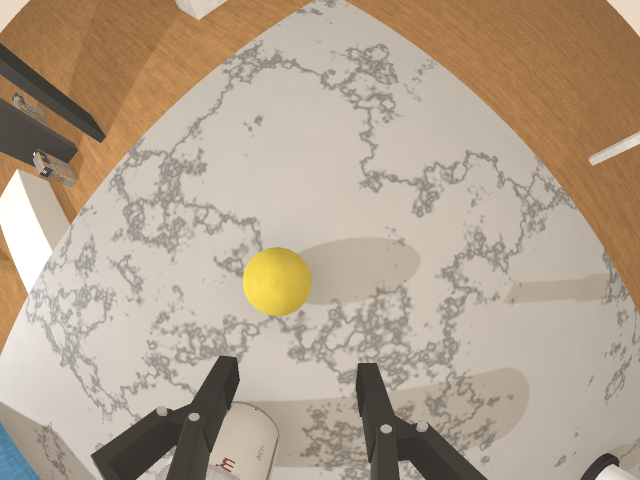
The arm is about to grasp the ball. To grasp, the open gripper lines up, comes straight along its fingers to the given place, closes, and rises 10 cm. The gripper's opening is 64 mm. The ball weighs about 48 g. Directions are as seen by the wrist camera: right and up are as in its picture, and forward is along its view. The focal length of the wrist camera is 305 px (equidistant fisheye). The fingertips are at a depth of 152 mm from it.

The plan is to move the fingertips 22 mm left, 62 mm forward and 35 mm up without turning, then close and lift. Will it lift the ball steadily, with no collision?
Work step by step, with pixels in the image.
Open fingertips: (229, 288) and (317, 293)
Their height above the table: 46 mm
Way in: clear.
The fingers overlap it by 7 mm from their tips.
They meet a corner or a slope.
That's too steep for friction to hold.
Answer: No.
